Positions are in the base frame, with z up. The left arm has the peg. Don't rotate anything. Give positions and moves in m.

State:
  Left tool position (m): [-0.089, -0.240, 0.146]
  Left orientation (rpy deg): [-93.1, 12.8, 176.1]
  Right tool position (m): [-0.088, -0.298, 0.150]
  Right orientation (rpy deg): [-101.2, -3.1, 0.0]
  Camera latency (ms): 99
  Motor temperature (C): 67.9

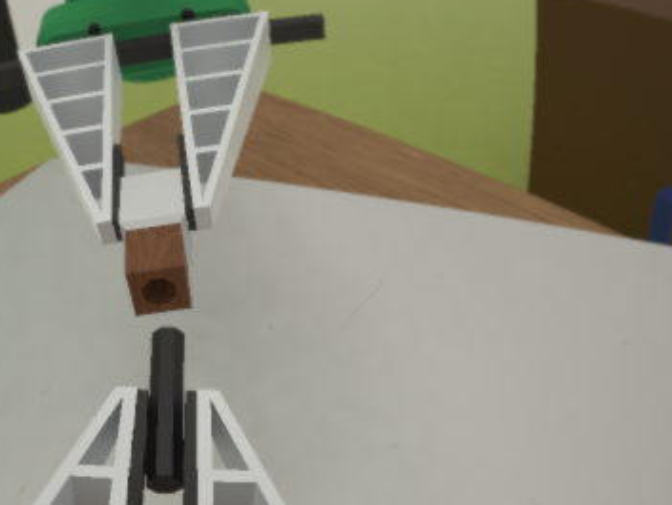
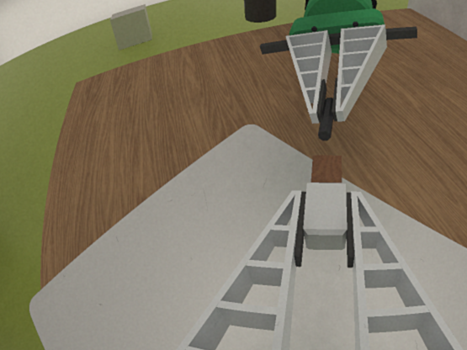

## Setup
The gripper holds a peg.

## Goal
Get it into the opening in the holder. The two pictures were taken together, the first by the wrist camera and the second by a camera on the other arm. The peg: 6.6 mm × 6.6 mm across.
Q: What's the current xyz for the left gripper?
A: [-0.089, -0.240, 0.146]
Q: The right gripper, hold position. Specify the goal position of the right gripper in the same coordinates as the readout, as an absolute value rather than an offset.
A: [-0.088, -0.298, 0.150]
